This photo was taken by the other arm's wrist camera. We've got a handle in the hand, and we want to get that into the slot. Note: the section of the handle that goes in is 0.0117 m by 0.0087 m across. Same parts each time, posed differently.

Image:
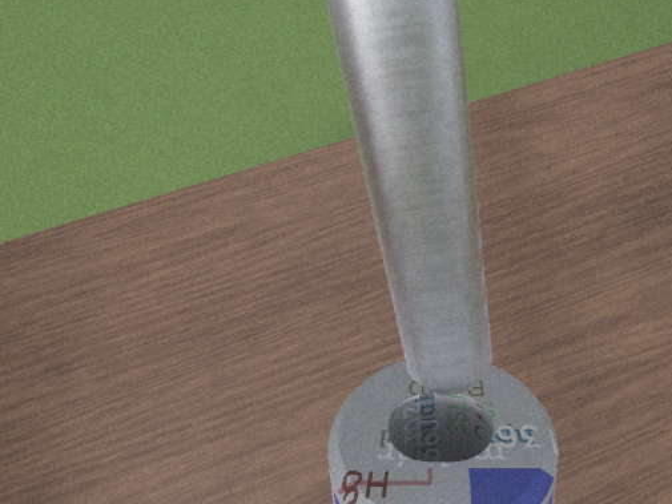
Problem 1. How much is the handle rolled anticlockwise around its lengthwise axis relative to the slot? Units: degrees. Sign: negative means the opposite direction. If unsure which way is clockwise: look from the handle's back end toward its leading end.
4
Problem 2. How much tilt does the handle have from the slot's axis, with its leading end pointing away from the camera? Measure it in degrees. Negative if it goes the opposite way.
10
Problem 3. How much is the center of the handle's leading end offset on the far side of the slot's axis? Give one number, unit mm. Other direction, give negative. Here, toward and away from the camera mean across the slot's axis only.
0

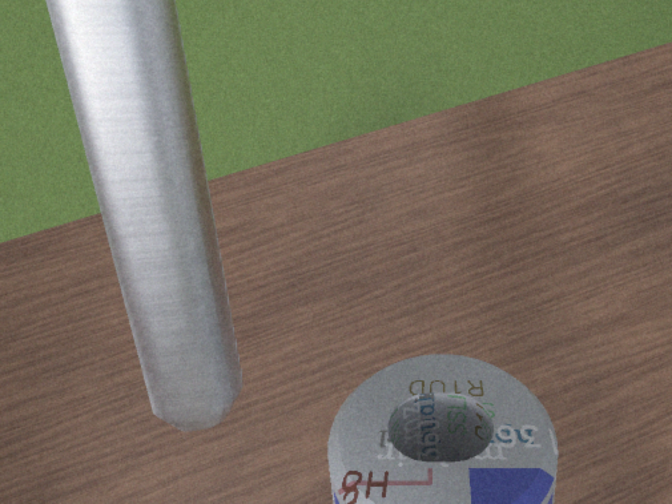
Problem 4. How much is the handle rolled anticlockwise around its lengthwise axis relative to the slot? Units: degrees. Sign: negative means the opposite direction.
13
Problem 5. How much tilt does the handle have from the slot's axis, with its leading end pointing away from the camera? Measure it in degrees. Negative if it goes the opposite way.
0
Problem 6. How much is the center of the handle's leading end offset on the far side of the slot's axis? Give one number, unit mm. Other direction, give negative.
11

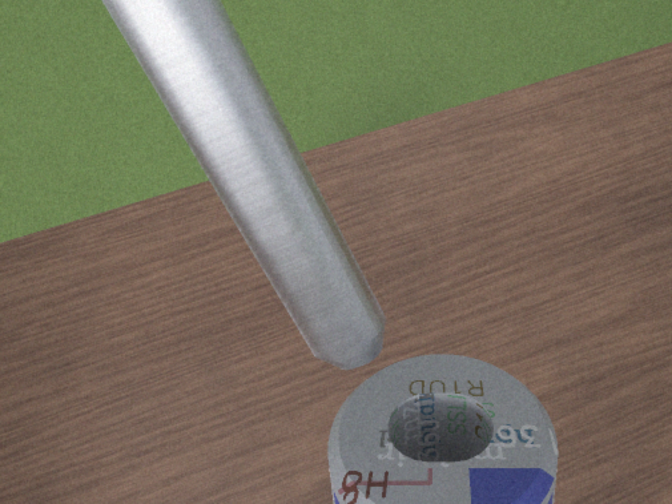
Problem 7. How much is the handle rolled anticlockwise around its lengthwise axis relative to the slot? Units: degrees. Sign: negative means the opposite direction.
0
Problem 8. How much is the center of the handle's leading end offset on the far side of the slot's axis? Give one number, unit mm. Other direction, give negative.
6

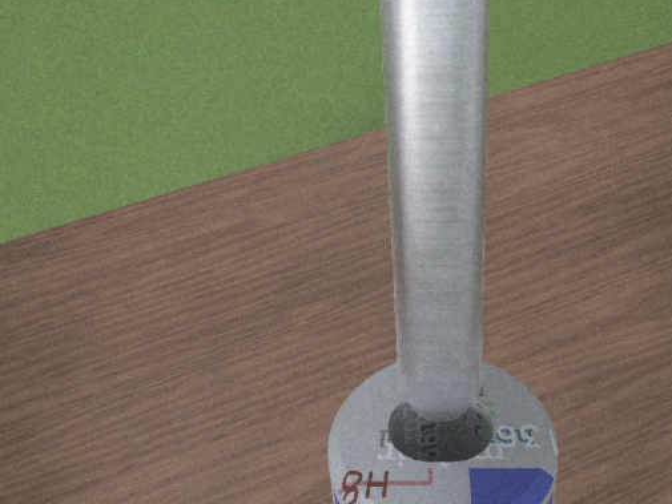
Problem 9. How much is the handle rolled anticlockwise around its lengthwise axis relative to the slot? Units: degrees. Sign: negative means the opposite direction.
0
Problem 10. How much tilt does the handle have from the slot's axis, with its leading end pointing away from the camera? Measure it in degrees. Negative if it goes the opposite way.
0
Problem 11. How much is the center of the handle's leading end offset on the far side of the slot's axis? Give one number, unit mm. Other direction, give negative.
0

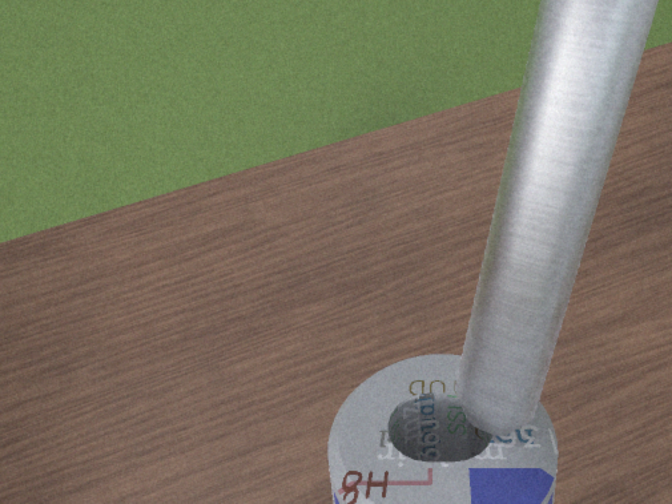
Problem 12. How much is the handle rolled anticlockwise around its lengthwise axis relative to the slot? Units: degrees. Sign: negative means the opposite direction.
-17
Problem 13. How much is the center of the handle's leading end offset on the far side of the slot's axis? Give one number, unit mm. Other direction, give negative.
1

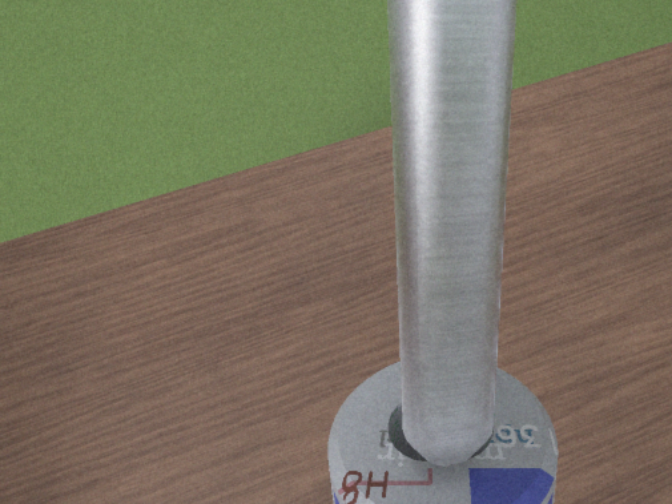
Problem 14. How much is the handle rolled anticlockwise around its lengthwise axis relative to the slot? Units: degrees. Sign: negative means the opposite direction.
11
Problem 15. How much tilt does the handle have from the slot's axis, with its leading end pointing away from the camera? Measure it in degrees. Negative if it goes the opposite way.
2
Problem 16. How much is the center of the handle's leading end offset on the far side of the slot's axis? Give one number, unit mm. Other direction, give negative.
-6

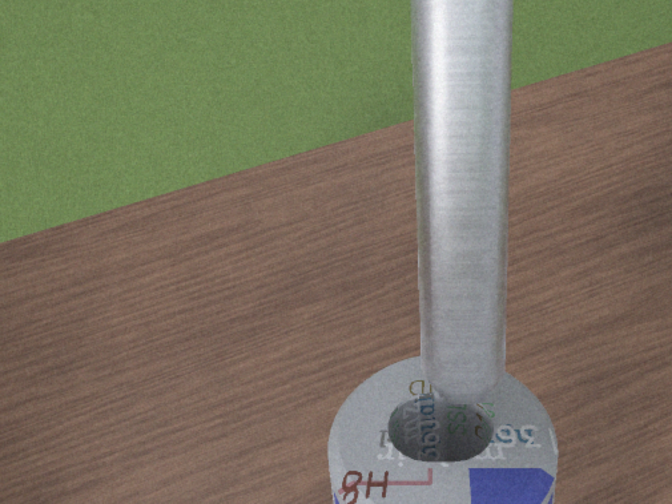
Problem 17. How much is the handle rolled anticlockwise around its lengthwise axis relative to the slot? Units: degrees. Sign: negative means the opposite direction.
0
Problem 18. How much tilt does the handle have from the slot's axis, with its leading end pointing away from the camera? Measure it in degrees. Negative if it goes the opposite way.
-4
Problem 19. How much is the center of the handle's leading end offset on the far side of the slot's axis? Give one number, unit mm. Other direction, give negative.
0

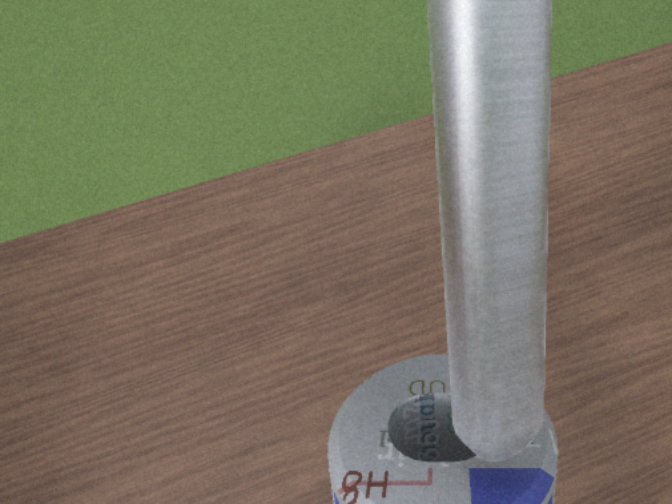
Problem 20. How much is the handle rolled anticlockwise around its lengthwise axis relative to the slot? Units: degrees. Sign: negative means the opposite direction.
23
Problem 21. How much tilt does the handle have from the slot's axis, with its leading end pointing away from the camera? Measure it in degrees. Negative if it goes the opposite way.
1
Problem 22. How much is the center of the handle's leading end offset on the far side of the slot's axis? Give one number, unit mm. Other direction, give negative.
-6
